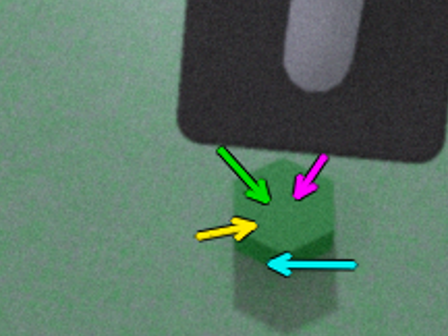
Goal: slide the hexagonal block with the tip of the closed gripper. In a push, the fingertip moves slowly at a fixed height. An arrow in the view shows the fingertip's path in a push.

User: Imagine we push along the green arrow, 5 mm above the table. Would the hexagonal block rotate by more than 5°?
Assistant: No
